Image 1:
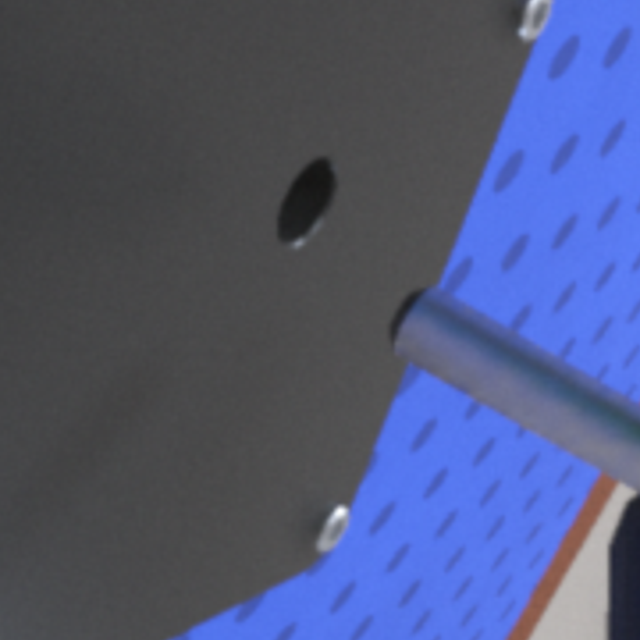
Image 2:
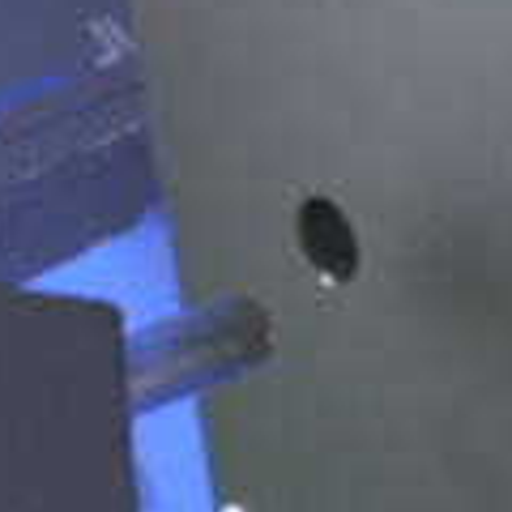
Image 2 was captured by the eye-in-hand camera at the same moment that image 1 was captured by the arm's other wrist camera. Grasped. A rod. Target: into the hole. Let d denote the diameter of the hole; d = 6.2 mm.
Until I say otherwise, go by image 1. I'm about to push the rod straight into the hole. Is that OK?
No. Tilt the rod's back end 3° toward the top of the picture and 6° toward the viewer, pivoting on its tip. Move the rod 4 mm toward the top of the picture and 1 mm away from the viewer. Then guide it straight in.
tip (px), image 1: (403, 313)
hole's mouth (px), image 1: (308, 202)
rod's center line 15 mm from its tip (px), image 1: (609, 431)
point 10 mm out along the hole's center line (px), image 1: (447, 275)
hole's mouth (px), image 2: (326, 240)
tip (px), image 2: (255, 326)
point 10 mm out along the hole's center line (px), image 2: (210, 292)
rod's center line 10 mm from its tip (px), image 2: (137, 373)
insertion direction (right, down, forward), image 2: [0.81, -0.41, 0.41]
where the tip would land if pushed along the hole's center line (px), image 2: (359, 278)
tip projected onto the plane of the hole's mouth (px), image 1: (276, 247)
